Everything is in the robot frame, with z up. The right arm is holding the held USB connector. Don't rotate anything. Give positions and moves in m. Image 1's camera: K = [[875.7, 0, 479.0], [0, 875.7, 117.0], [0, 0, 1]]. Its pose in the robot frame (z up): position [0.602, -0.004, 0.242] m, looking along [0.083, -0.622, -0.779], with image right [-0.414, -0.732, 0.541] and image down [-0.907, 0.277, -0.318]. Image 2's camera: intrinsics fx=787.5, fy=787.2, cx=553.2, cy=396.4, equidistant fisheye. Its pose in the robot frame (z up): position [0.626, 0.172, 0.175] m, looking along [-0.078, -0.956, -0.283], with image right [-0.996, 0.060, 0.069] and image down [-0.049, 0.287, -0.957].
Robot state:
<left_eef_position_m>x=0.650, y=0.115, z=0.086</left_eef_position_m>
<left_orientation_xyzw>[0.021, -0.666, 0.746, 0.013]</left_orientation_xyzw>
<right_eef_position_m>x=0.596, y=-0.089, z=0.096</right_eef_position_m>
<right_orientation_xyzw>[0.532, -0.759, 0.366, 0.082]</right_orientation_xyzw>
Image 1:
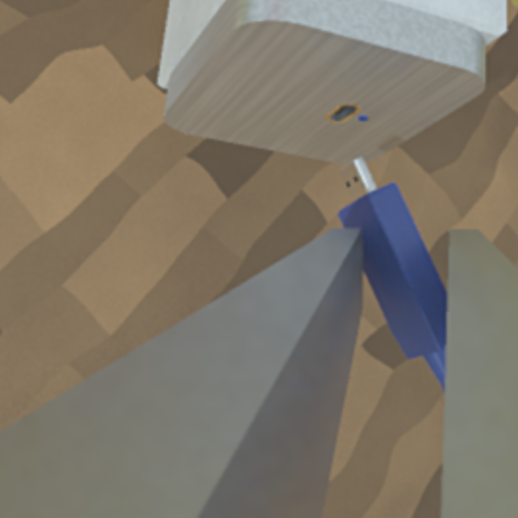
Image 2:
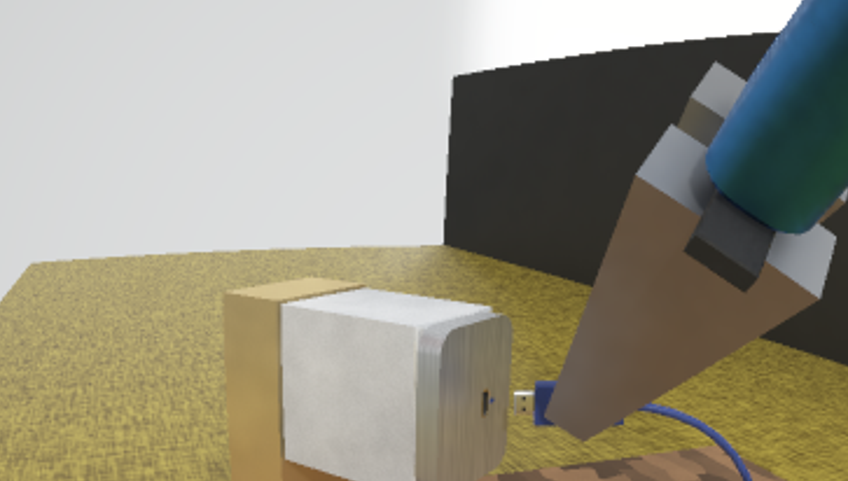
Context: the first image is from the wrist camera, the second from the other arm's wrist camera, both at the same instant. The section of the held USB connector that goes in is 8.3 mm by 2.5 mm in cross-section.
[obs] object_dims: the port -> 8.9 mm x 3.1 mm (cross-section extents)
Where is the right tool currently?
x=0.596, y=-0.089, z=0.096

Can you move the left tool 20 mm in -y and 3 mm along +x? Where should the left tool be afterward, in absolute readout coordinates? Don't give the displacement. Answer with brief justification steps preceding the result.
Now at x=0.650, y=0.115, z=0.086
Move by x=0.003, y=-0.020, z=0.000
x: 0.650 + 0.003 = 0.653
y: 0.115 - 0.020 = 0.095
z: 0.086 + 0.000 = 0.086
Final answer: x=0.653, y=0.095, z=0.086
